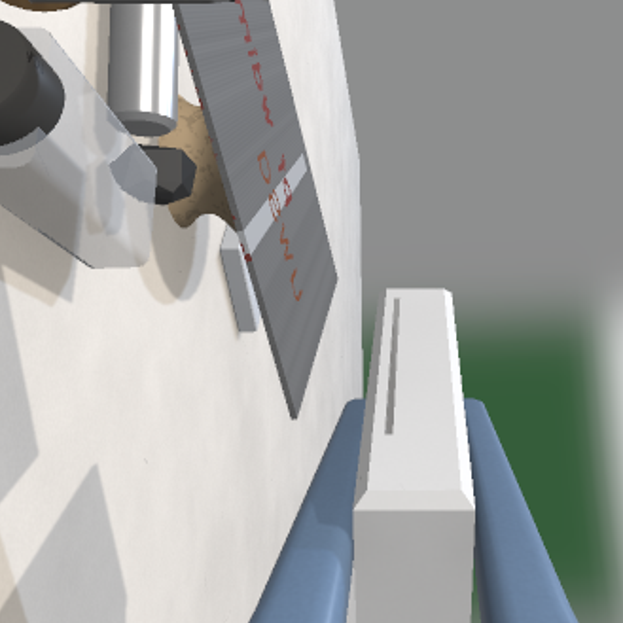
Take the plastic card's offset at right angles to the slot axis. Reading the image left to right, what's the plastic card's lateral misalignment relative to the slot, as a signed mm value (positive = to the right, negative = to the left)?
-13.8 mm

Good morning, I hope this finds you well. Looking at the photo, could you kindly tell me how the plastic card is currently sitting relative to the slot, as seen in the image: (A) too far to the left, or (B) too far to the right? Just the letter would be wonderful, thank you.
A

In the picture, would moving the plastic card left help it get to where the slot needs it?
No

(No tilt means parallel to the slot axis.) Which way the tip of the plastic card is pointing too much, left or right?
It points too much to the right.

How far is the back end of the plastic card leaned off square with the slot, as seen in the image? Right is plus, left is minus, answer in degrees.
-11.2°

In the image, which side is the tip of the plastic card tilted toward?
Right

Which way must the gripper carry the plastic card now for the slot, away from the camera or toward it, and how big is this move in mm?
Away from the camera, 13.6 mm.

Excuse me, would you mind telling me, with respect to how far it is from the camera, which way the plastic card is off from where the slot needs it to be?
Too near the camera

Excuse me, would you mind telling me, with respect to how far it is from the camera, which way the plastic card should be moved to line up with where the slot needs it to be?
Farther from the camera

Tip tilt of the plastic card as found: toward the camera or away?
As found, the tip is tilted 2.7° toward the camera.
